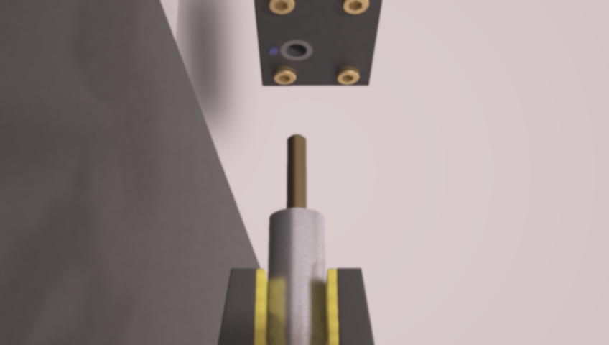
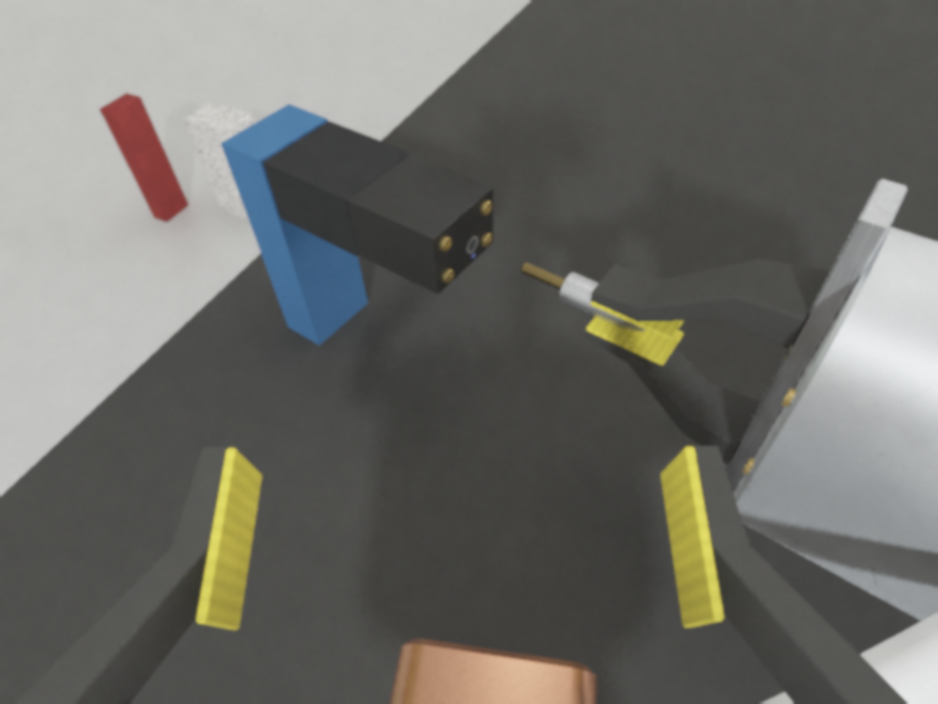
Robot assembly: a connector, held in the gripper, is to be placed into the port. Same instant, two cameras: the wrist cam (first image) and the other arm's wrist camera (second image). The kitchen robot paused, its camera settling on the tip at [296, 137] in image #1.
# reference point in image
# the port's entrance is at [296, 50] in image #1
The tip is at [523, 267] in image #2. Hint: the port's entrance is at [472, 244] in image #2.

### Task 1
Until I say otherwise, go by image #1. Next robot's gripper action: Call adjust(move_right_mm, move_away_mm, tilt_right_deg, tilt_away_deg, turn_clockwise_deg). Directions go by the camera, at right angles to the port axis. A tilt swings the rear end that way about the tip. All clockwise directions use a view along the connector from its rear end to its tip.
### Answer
adjust(-0.1, -0.1, 0, 0, 0)
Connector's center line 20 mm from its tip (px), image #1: [296, 228]
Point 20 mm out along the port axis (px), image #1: [296, 128]
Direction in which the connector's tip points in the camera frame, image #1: [0.00, -0.89, 0.46]
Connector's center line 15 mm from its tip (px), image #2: [559, 283]
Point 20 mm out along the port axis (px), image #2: [518, 265]
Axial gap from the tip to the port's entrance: 22.1 mm
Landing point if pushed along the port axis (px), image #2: [472, 244]
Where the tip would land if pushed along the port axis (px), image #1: [296, 50]
